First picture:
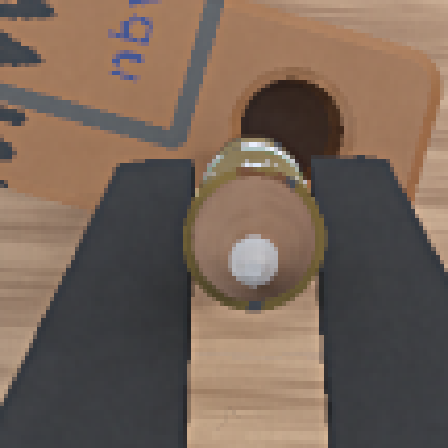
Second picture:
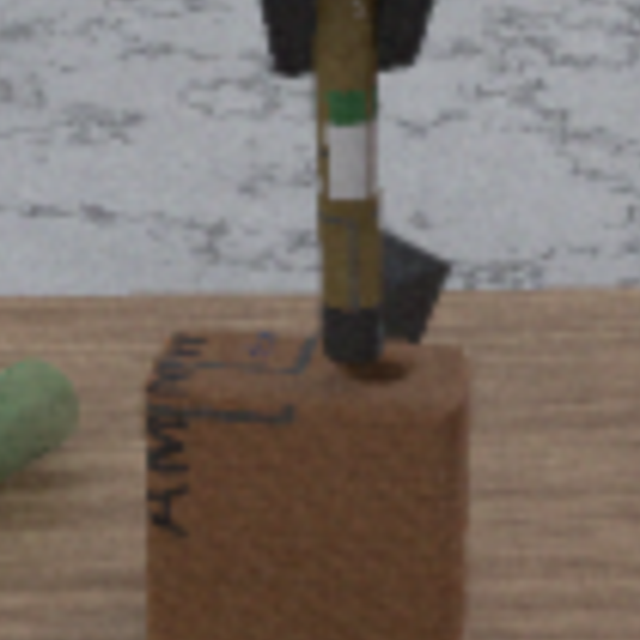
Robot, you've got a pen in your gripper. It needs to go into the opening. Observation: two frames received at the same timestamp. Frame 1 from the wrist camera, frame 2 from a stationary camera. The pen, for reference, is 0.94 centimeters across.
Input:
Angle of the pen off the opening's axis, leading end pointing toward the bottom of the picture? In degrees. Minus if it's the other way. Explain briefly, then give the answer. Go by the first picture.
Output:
Leading end at [252, 180]
50 mm back along its center line: [253, 212]
If it were straight, that would be at [279, 205]
The difference has a component of 7.2 px toward the bottom of the picture
At about 12.98 px/mm, that's 7.2 / 12.98 = 0.6 mm
Its rear end leans asin(0.6 / 50) = 1° that way, so its leading end points toward the top of the picture
Answer: -1
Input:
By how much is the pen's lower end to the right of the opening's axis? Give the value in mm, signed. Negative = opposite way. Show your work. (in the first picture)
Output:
Leading end at [252, 180], opening at [292, 130]
Gap along the axis ≈ 3.9 mm
Pushed straight in, it lands at [251, 179]
Its miss has a component of 41.1 px to the left
Scale that way ≈ 9.57 px/mm
Offset = 41.1 / 9.57 = 4.3 mm
Answer: -4.3
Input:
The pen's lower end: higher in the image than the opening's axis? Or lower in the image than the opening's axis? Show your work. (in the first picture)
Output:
Leading end at [252, 180], opening at [292, 130]
Gap along the axis ≈ 3.9 mm
Pushed straight in, it lands at [251, 179]
Its miss has a component of 48.5 px toward the bottom of the picture
Scale that way ≈ 9.69 px/mm
Offset = 48.5 / 9.69 = 5.0 mm
Answer: lower
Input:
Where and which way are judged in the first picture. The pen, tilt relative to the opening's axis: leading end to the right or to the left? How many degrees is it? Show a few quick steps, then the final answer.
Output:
Leading end at [252, 180]
50 mm back along its center line: [253, 212]
If it were straight, that would be at [279, 205]
The difference has a component of 25.7 px to the left
At about 12.8 px/mm, that's 25.7 / 12.8 = 2.0 mm
Its rear end leans asin(2.0 / 50) = 2° that way, so its leading end points to the right
Answer: right, 2°
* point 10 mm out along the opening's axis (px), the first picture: [298, 132]
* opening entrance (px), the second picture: [375, 366]
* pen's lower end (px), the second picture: [352, 356]
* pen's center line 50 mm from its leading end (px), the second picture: [344, 48]
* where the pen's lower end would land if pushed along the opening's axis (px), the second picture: [352, 379]
